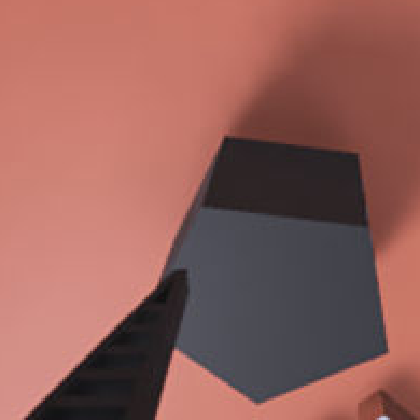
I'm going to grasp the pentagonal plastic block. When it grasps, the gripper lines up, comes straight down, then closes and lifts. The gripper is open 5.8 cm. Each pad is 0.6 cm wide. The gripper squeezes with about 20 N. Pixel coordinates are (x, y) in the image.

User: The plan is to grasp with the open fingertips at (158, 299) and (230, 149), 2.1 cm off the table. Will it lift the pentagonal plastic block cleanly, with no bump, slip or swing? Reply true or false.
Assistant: true
